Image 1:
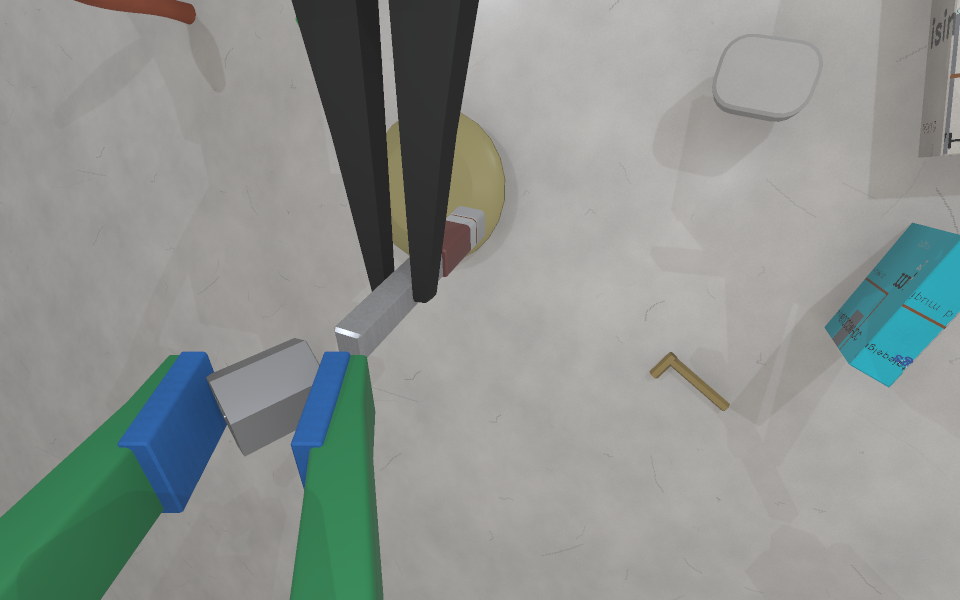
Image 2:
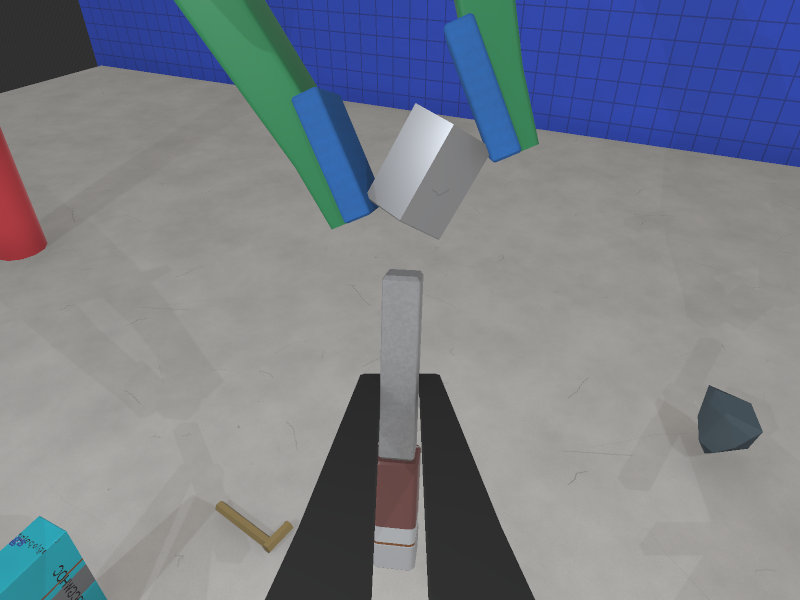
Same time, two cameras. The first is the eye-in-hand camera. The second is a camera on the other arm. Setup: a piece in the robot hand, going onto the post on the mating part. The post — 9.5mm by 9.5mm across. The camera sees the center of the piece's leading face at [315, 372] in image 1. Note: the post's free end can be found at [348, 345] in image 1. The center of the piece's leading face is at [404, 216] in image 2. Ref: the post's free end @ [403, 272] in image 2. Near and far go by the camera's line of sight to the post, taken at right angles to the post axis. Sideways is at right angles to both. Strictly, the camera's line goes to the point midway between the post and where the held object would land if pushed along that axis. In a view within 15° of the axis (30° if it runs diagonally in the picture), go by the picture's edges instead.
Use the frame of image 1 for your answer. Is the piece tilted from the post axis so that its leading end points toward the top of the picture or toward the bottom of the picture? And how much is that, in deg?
20° down
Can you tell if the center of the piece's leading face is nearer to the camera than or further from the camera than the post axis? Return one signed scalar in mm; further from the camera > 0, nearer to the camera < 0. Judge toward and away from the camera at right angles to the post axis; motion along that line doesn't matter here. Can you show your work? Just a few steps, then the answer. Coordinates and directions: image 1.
Image 1: leading end at [315, 372], post at [348, 345]
Image 2: leading end at [404, 216], post at [403, 272]
Let g be the gap along the axis, d the offset away from image 1's camera, and s the offset downward in image 1
s ≈ -1.1 mm
In image 1 it looks 10.9 mm out along the axis: 0.82 g + 0.58 d = 10.9
In image 2 it looks -0.1 mm across the axis (right is positive): 0.72 d - 0.7 s = -0.1
Solving: g = 14.1 mm, d = -1.2 mm
Final answer: -1.2
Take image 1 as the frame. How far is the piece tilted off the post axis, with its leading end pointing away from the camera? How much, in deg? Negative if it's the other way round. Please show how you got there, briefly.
If it were straight, the piece would be seen about 59° from end-on
It's seen about 79° from end-on
Its tail end leans 79 - 59 = 20° further from the camera, so its leading end points nearer to the camera
Final answer: -20
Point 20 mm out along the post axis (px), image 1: [302, 391]
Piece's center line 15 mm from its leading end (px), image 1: [258, 399]
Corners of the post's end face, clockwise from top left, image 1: [334, 331], [357, 338], [361, 359], [338, 352]
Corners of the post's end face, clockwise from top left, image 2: [389, 268], [420, 270], [417, 277], [385, 275]
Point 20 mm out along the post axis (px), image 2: [405, 191]
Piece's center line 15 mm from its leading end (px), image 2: [436, 160]
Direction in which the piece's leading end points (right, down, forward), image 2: [-0.49, 0.83, 0.26]
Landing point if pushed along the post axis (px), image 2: [402, 274]
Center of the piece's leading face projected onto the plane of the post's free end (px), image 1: [347, 341]
